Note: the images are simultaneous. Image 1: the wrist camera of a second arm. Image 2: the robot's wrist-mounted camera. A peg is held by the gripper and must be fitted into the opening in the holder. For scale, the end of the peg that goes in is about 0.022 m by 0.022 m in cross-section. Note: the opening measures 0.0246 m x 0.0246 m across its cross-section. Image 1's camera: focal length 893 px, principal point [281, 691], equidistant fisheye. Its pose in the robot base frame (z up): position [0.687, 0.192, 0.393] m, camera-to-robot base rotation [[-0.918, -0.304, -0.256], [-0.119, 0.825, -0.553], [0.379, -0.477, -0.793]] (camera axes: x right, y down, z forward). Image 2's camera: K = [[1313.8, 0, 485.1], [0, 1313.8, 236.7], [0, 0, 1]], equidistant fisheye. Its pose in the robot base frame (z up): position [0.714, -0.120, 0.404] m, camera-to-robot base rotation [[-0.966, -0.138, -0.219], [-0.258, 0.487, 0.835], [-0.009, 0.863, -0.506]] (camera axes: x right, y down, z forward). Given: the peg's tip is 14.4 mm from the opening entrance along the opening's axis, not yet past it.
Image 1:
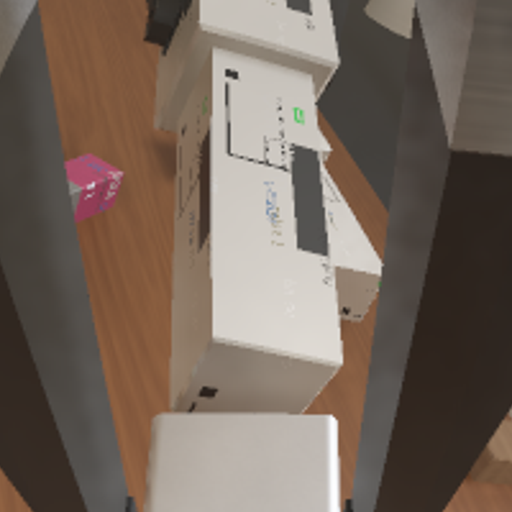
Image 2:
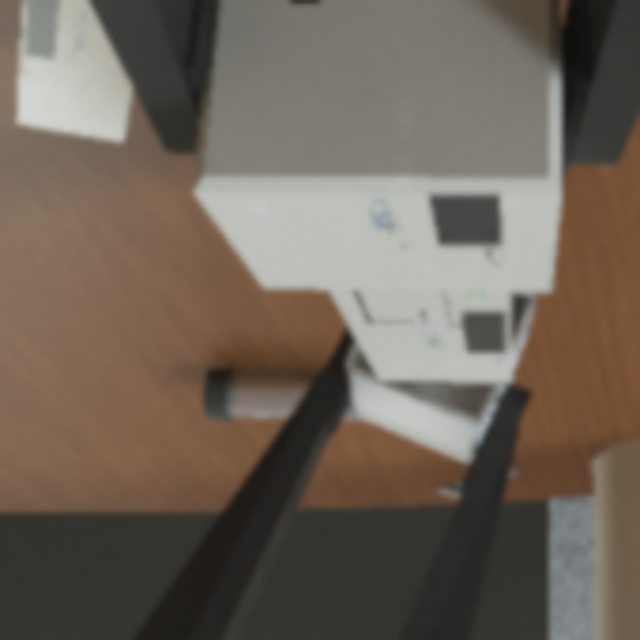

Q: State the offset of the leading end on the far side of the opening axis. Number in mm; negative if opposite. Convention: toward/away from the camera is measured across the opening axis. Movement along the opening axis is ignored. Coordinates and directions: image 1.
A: -1.3

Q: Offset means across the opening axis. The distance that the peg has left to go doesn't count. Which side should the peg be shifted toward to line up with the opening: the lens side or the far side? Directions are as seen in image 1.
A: the far side

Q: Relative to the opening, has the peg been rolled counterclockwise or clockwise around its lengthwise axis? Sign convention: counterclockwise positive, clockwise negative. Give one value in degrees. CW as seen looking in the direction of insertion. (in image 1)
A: 22

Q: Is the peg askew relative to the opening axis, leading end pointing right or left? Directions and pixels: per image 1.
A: right

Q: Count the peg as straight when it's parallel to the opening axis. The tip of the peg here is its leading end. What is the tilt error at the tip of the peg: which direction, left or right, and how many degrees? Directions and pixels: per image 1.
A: Right, 3°

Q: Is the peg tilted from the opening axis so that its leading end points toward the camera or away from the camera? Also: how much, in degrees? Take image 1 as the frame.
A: away, 4°
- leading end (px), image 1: [253, 389]
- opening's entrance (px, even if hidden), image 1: [246, 465]
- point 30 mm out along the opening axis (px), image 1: [251, 326]
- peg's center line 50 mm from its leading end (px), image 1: [246, 185]
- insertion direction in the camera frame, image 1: [-0.01, 0.94, -0.33]
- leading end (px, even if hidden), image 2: [446, 317]
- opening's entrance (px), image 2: [442, 331]
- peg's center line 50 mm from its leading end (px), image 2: [428, 233]
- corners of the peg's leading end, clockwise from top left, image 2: [387, 257], [509, 258], [508, 379], [383, 377]
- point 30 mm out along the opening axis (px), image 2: [448, 281]
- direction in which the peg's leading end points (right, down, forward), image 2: [0.02, 0.28, 0.96]
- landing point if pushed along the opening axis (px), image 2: [444, 339]
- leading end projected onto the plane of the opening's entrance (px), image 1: [251, 461]

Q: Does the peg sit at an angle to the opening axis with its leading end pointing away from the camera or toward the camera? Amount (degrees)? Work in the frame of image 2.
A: away, 3°
